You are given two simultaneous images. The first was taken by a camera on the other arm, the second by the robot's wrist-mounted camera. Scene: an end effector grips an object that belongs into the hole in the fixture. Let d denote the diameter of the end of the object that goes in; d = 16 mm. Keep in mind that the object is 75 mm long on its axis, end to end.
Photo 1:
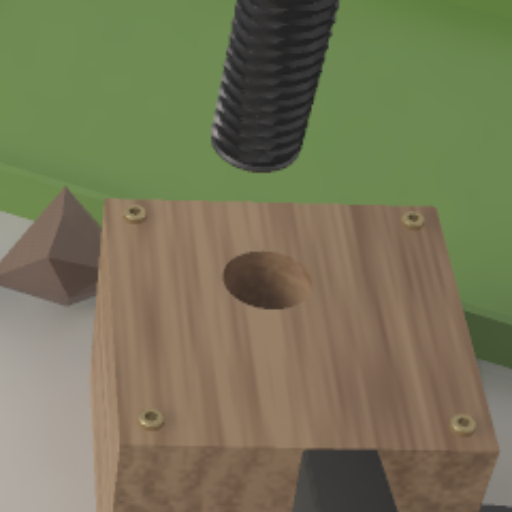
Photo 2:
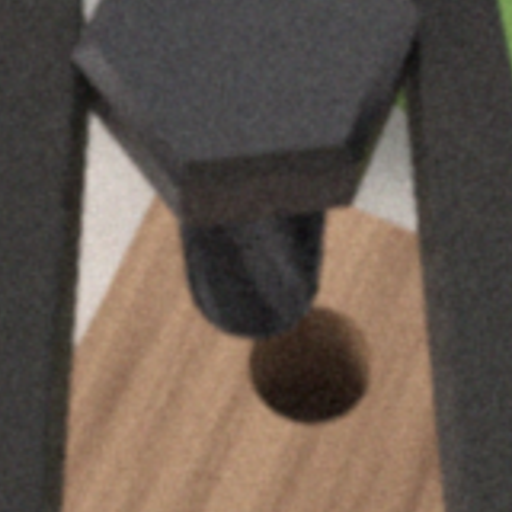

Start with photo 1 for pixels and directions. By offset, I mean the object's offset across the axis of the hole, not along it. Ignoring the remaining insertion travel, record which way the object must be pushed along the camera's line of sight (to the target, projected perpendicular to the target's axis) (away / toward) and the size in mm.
Away, 4 mm

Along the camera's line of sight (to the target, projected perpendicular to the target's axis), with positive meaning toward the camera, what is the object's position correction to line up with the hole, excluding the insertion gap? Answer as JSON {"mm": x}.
{"mm": -4}

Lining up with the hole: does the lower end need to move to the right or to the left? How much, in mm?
6 mm right

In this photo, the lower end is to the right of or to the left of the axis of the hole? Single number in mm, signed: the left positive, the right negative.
+6

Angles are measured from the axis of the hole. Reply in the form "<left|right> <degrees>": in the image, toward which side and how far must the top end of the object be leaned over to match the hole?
left 3

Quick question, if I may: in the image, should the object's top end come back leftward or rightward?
It should come back 3° leftward.

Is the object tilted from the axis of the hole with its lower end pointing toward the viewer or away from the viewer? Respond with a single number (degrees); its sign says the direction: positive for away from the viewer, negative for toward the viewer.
+4
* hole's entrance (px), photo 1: (267, 279)
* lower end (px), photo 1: (255, 143)
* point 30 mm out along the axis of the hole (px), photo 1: (293, 141)
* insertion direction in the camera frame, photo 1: [-0.04, 0.63, 0.78]
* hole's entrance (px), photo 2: (310, 364)
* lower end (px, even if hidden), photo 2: (253, 277)
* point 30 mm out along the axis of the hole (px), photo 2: (316, 283)
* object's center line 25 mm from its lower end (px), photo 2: (252, 213)
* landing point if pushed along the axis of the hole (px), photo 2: (254, 361)
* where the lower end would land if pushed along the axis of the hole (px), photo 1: (231, 288)
